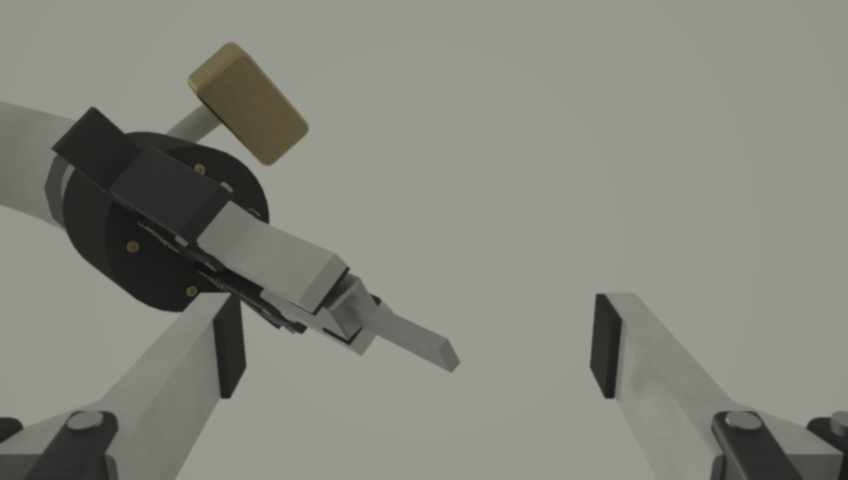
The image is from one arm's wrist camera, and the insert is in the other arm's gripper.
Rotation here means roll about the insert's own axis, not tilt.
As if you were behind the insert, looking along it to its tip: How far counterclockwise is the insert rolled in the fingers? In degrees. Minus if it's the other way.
+12

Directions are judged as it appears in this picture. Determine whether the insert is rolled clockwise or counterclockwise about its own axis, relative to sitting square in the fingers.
clockwise
